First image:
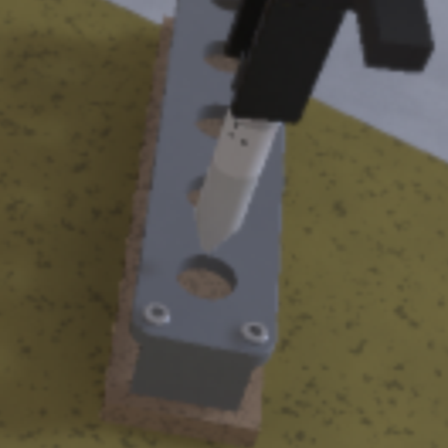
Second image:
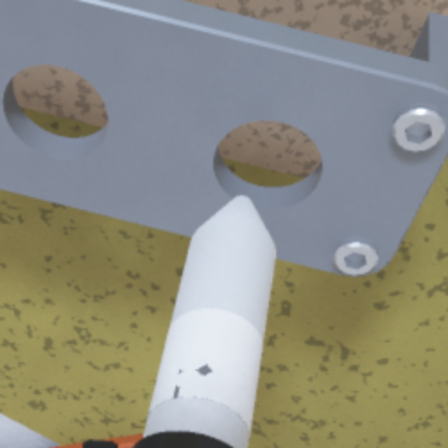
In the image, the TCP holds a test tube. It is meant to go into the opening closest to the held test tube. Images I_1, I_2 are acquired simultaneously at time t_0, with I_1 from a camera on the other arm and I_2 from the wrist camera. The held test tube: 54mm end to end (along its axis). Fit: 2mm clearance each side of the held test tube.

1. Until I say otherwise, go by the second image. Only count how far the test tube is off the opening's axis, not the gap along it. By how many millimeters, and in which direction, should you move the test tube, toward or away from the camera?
1.2 mm toward the camera
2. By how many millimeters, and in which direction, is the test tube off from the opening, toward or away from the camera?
1.2 mm away from the camera
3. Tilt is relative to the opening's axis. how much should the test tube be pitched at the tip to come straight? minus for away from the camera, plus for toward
+3°
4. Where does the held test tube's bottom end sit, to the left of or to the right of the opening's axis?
Left
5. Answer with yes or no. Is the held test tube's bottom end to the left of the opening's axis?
Yes
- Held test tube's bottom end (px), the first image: (207, 248)
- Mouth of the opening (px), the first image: (206, 276)
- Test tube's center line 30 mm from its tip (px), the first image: (242, 148)
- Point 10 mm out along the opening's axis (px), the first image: (215, 246)
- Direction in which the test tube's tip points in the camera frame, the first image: [-0.17, 0.60, 0.78]
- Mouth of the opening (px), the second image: (267, 167)
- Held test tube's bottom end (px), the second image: (241, 204)
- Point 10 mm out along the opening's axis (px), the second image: (258, 214)
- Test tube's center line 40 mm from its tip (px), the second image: (196, 434)
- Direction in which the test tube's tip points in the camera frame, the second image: [0.20, -0.75, 0.63]
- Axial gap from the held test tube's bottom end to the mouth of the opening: 7.0 mm
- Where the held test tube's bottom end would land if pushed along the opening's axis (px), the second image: (248, 171)
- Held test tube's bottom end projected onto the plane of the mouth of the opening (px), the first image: (201, 269)
